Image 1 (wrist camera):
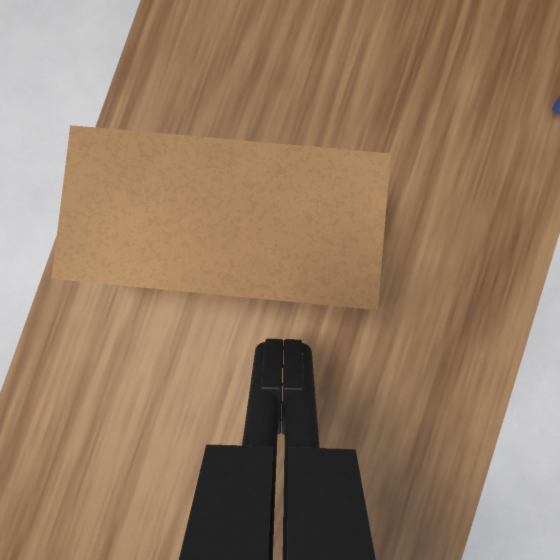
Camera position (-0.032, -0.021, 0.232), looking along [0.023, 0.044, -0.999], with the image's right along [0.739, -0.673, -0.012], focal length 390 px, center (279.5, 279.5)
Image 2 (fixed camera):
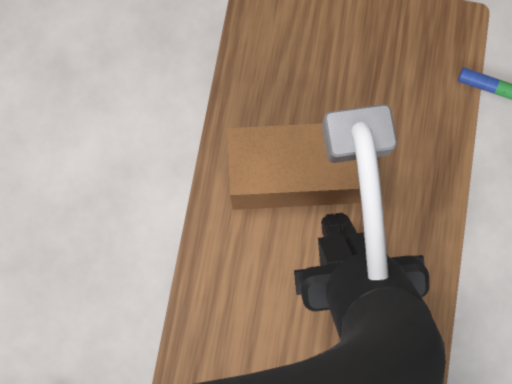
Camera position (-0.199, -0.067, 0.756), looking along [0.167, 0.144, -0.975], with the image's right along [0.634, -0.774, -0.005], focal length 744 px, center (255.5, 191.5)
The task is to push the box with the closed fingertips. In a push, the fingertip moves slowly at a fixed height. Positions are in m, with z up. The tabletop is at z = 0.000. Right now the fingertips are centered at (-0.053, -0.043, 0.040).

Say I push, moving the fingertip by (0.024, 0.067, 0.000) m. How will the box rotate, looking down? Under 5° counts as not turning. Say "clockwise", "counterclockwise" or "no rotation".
no rotation

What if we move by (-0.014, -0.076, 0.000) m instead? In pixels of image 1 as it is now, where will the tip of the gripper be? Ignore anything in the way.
(368, 497)

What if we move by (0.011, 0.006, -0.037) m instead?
(290, 330)

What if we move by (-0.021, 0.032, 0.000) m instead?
(207, 341)

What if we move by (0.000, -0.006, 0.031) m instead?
(292, 382)
